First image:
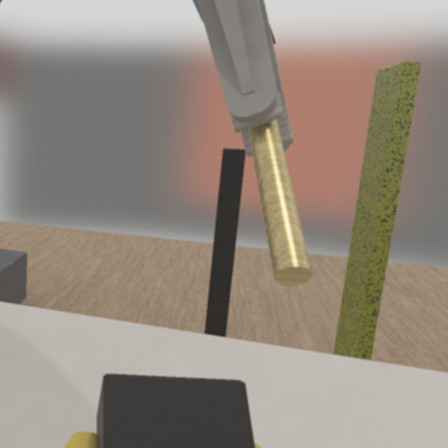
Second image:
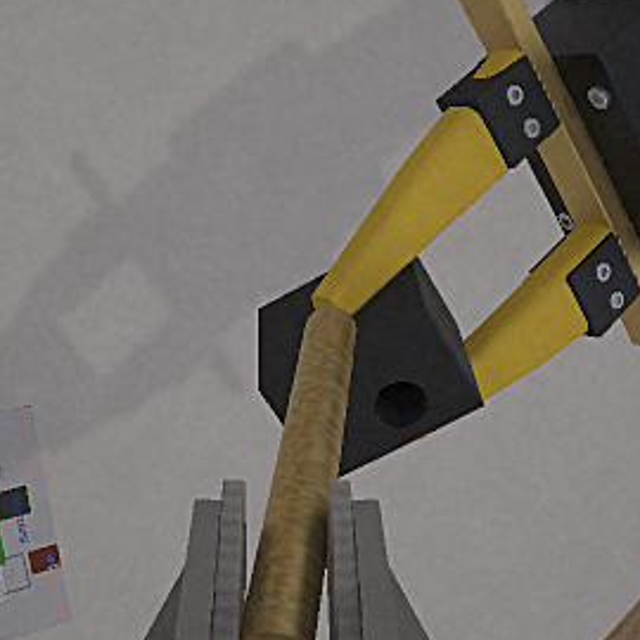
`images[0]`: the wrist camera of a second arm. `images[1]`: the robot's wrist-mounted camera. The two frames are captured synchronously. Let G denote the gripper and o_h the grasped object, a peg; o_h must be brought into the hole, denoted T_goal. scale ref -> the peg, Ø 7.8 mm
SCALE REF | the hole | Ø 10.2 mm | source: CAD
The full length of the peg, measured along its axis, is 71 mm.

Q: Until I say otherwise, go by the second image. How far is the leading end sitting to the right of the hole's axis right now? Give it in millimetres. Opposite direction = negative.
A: -9.4

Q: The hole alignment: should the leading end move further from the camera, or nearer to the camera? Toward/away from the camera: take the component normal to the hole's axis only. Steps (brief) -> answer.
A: The second image: leading end at [330, 329], hole at [400, 405]
The first image: leading end at [293, 276], hole at [143, 393]
Let g be the gap along the axis, d the offset away from the second image's camera, and s the offset to the right in the second image
s ≈ -9.4 mm
In the second image it looks -13.5 mm out along the axis: 0.54 g + 0.84 d + 0.04 s = -13.5
In the first image it looks 25.4 mm out along the axis: 0.97 g - 0.06 d + 0.24 s = 25.4
Solving: g = 26.5 mm, d = -32.7 mm
Answer: Further

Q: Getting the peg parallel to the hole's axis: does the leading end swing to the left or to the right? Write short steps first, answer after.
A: Leading end at [330, 329]
50 mm back along its center line: [295, 532]
If it were straight, that would be at [354, 533]
The difference has a component of 57.9 px to the left
At about 8.77 px/mm, that's 57.9 / 8.77 = 6.6 mm
Its tail end leans asin(6.6 / 50) = 8° that way, so its leading end points to the right
Answer: Left
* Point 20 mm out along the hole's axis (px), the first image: [139, 302]
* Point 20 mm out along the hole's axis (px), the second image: [413, 466]
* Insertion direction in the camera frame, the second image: [-0.02, -0.43, 0.90]
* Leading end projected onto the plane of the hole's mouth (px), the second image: [322, 258]
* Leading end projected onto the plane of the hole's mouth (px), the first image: [320, 399]
